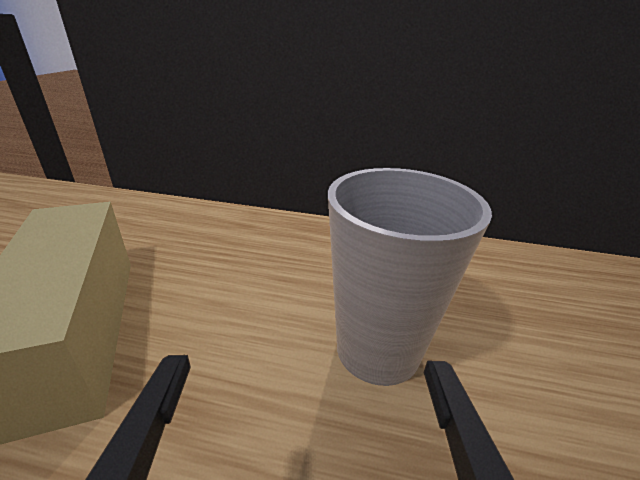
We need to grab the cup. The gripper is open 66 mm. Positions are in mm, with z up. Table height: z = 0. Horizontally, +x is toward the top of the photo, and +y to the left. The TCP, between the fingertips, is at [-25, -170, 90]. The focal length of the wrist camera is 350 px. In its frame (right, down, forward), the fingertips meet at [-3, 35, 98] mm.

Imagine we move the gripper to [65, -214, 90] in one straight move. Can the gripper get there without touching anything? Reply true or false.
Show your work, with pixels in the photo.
Path of the gripper's tip: [308, 363] to [400, 214]
Height above the table: 90 mm to 90 mm
After 57 mm, a finger hits the cup at [456, 257].
Answer: false
